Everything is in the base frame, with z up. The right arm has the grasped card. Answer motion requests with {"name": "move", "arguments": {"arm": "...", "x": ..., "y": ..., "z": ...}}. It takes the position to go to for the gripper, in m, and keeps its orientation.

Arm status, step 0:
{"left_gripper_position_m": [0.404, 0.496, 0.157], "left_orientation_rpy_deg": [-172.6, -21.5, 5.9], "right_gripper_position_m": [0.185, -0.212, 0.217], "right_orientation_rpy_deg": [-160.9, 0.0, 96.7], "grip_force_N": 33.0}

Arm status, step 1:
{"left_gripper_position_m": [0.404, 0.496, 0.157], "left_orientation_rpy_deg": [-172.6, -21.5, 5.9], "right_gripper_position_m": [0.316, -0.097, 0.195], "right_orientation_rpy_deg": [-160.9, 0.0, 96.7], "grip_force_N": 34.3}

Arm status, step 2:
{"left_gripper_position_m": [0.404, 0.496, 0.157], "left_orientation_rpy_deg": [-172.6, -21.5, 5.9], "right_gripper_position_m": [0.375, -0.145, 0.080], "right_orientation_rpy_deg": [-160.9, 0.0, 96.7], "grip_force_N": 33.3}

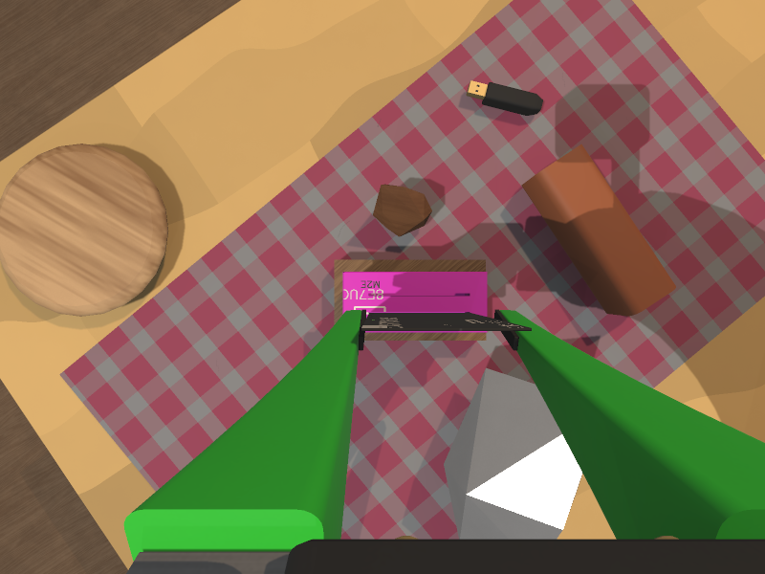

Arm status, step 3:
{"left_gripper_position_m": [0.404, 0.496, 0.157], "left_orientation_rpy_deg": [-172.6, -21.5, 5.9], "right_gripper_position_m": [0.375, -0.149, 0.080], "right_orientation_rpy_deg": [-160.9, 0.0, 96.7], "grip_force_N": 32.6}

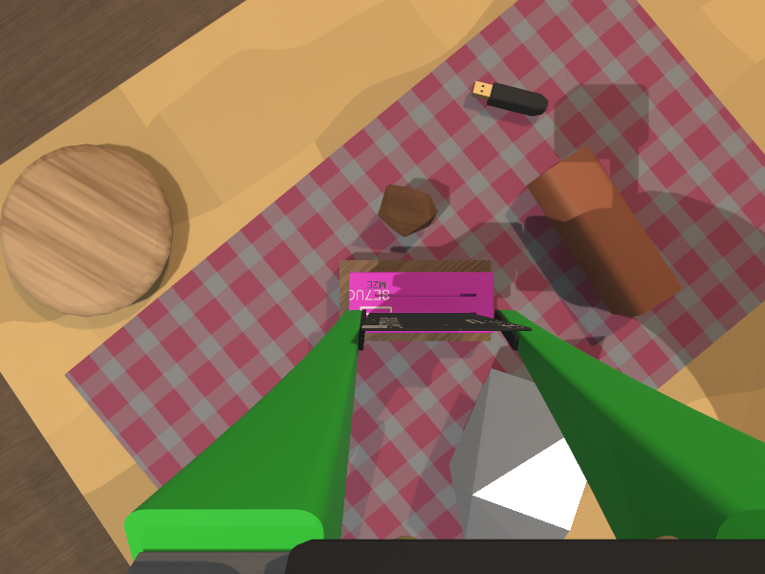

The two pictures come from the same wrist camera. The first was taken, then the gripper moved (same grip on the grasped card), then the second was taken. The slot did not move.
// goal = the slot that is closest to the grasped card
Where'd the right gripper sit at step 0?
[0.185, -0.212, 0.217]

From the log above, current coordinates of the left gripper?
[0.404, 0.496, 0.157]
